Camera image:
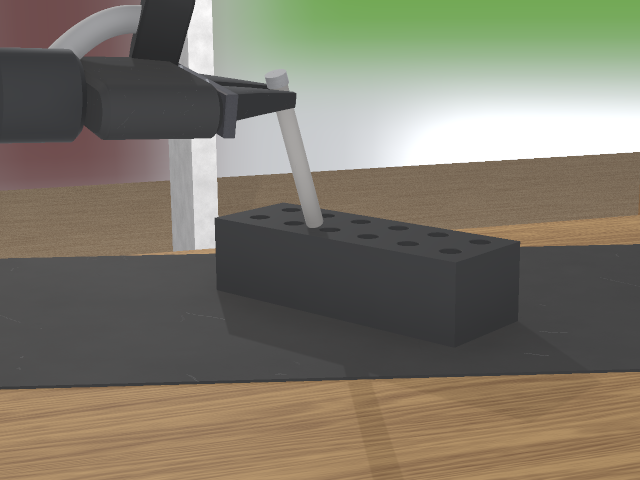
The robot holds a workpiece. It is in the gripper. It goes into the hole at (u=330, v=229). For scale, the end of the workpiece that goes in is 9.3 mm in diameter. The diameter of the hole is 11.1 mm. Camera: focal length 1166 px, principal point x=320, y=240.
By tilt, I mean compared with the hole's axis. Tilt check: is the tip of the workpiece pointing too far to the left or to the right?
right
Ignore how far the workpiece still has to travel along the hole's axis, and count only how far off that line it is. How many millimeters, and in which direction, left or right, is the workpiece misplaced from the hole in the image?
8 mm, left
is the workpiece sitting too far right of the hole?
no
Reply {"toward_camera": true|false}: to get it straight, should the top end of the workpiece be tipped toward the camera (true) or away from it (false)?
{"toward_camera": false}
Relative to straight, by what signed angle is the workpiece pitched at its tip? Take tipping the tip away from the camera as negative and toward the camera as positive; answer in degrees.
-15°
